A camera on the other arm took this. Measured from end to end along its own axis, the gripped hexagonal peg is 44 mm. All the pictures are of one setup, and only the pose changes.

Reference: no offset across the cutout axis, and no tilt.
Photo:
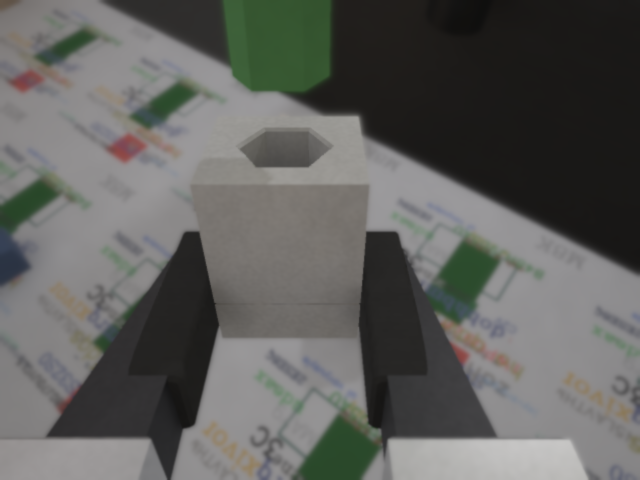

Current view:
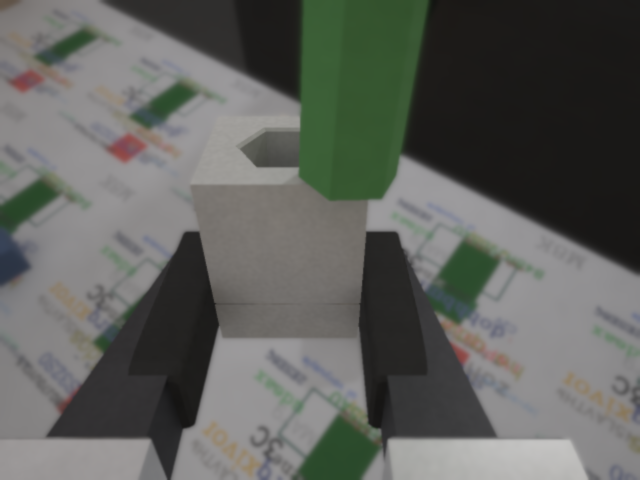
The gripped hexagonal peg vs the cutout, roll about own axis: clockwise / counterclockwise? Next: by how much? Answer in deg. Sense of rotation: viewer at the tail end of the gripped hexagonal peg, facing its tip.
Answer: 6.6 degrees counterclockwise

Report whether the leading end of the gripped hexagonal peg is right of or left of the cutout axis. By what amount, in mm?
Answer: 8.0 mm right

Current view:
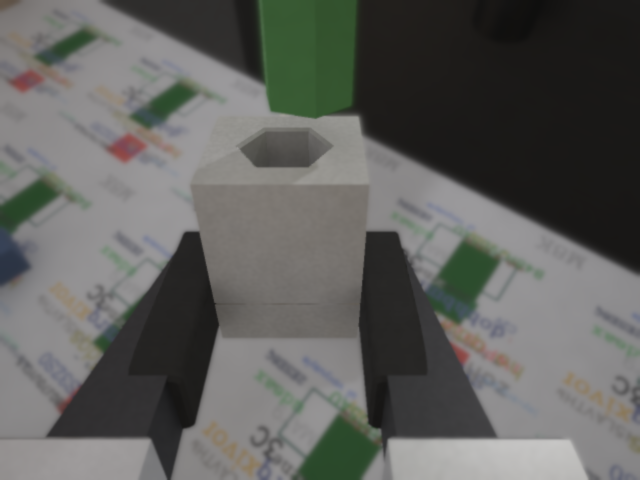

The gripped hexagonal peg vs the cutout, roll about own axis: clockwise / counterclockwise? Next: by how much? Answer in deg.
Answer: 19.5 degrees clockwise

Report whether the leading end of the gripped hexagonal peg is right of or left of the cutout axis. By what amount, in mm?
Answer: 3.2 mm right

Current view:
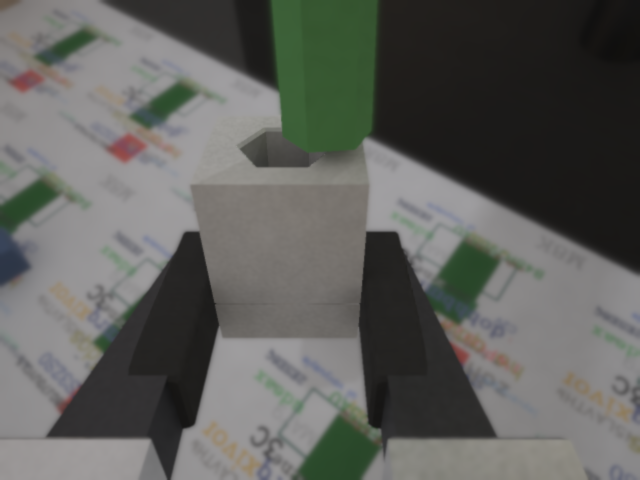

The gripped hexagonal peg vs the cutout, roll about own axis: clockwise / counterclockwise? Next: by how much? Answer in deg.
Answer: 5.1 degrees counterclockwise

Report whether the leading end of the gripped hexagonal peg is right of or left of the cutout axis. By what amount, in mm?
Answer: 5.7 mm right

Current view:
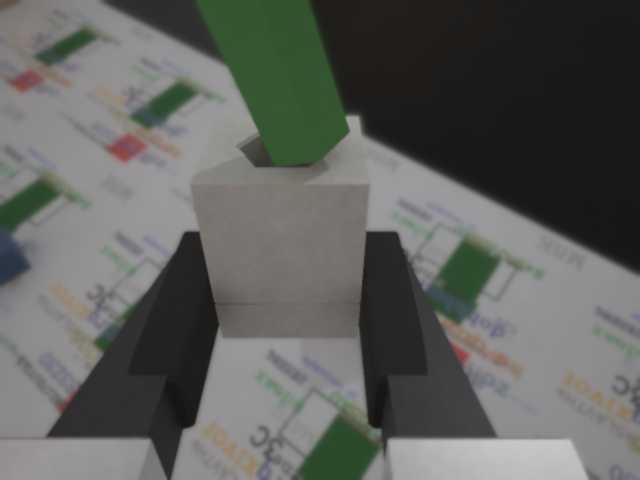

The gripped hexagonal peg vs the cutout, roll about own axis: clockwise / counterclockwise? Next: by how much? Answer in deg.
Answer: 13.0 degrees clockwise

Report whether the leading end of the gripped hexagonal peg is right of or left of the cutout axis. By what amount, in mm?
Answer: 2.9 mm right

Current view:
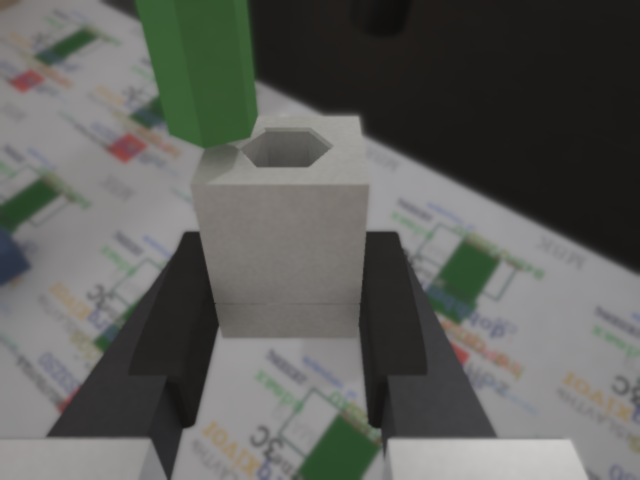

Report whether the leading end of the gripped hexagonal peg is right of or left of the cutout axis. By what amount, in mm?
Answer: 8.7 mm left

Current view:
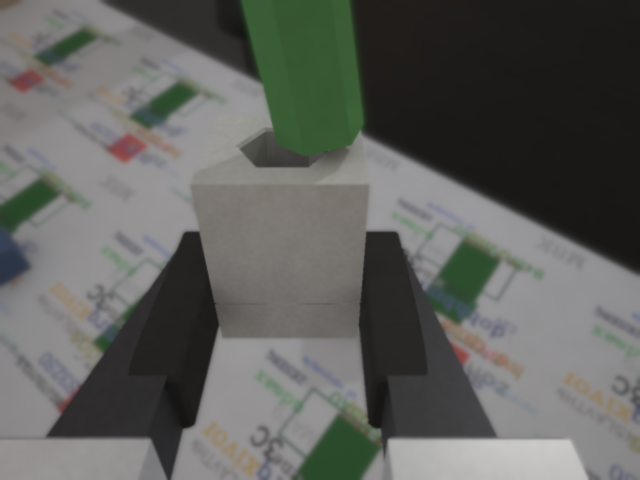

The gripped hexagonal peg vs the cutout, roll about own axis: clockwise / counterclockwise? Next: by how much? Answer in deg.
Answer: 10.5 degrees counterclockwise

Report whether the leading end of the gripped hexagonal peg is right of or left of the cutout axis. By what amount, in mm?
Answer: 4.8 mm right

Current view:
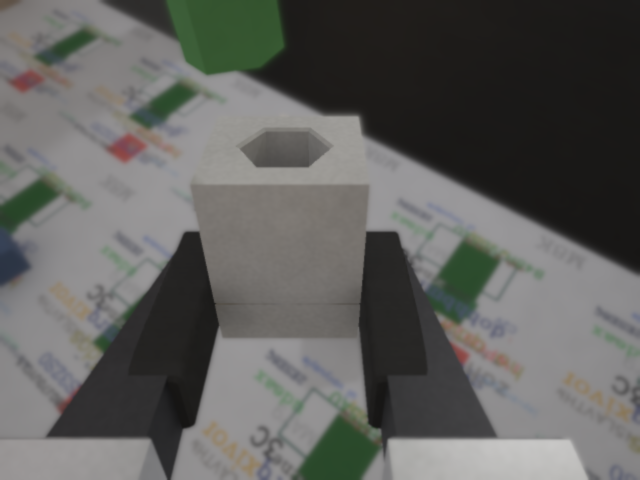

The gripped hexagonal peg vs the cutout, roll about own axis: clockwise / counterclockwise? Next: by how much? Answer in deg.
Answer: 5.9 degrees counterclockwise

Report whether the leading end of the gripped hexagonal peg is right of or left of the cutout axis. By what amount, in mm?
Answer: 5.2 mm left
